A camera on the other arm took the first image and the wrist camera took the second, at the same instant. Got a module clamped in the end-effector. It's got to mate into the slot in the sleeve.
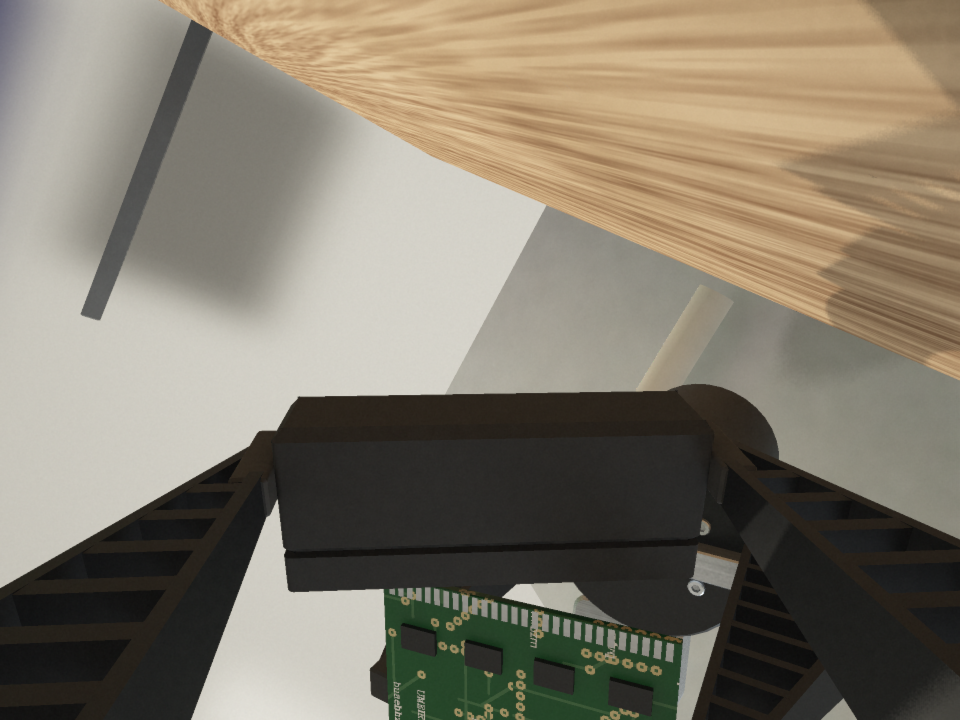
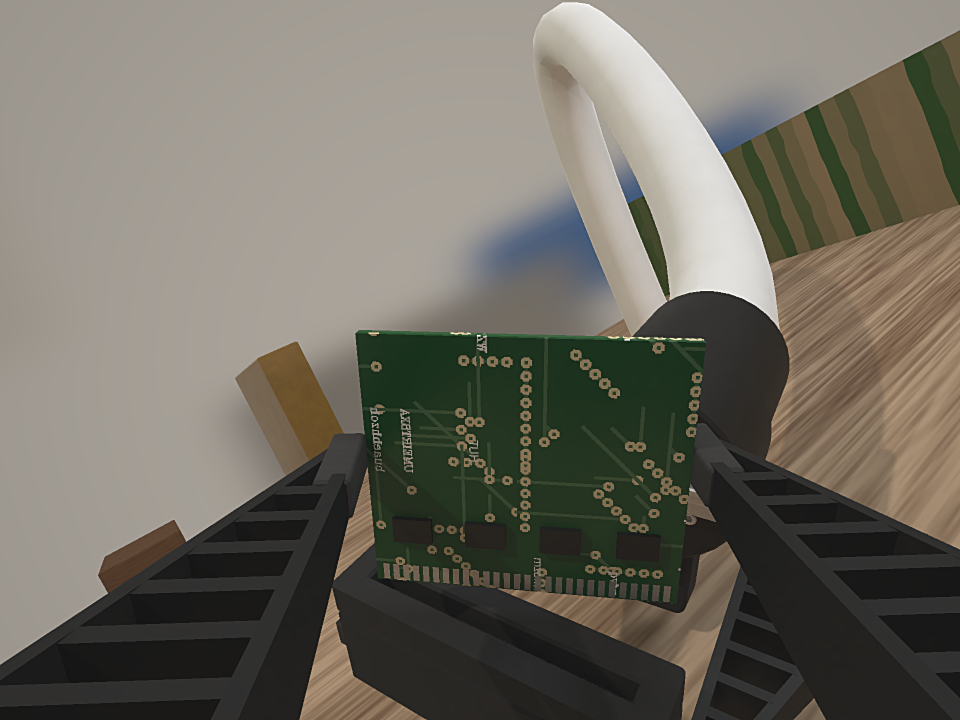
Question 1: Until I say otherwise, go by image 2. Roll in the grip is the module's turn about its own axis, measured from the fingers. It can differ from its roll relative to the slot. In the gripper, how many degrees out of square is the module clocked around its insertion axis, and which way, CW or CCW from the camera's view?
10° CW

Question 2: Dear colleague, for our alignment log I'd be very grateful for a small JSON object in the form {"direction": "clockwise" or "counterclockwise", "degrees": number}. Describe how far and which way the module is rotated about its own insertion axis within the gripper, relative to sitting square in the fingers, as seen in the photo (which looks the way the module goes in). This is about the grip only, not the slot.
{"direction": "clockwise", "degrees": 10}

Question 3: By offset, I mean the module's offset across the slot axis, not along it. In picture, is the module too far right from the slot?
Yes

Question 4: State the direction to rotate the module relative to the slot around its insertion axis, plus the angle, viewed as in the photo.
clockwise, 25°

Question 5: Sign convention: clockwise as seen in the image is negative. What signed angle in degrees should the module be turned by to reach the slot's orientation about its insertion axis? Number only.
-25

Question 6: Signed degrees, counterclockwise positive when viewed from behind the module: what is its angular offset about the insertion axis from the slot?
+25

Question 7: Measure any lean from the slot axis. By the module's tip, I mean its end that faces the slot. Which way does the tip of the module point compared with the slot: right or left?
Left

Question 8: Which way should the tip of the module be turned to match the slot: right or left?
Right

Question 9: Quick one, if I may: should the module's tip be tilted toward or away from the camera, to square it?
Away

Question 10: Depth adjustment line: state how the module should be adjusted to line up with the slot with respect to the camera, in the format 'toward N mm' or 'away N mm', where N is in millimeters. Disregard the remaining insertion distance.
toward 1 mm

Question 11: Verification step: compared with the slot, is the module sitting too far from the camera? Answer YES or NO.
YES
